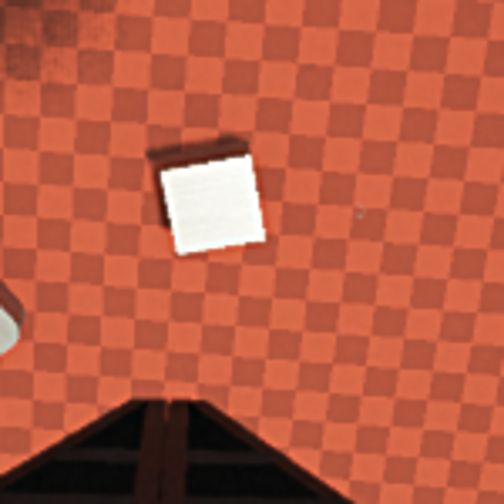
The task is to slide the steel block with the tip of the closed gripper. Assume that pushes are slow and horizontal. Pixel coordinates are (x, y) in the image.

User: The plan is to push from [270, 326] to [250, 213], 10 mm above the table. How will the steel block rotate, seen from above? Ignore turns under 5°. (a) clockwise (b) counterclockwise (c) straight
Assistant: b
